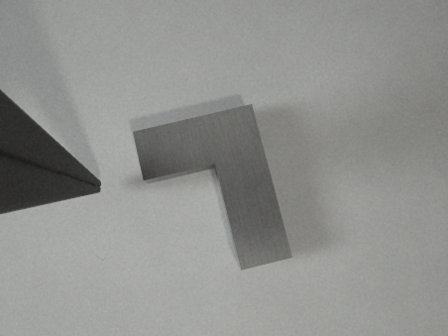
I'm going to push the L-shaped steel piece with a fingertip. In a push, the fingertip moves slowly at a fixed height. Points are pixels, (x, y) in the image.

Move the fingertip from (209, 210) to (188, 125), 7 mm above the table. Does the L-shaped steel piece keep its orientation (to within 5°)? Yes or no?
No
